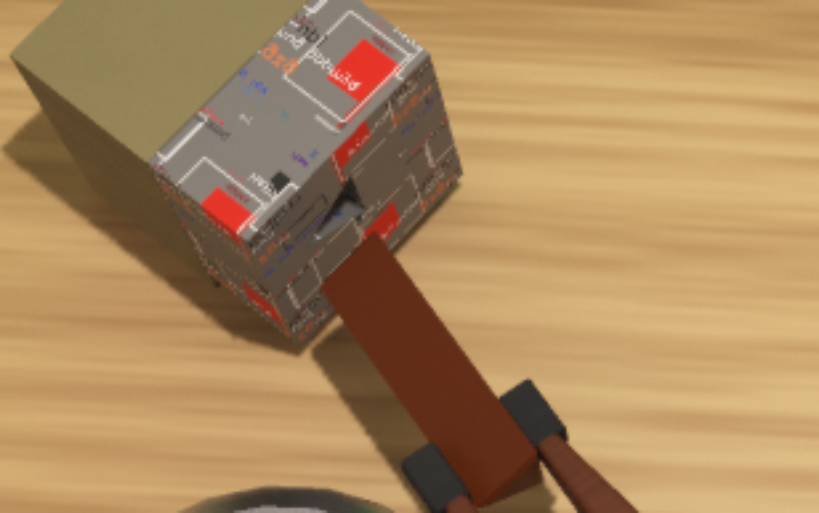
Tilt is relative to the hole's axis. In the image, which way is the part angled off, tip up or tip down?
Tip up

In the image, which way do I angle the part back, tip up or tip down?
Tip down

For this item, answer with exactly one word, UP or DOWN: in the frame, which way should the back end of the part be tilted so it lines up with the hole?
UP

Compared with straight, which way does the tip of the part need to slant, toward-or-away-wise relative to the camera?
Toward the camera

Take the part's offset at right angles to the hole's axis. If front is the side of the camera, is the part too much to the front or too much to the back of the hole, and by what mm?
Too much to the front, 5.7 mm.

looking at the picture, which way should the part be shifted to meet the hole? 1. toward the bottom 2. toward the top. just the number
2
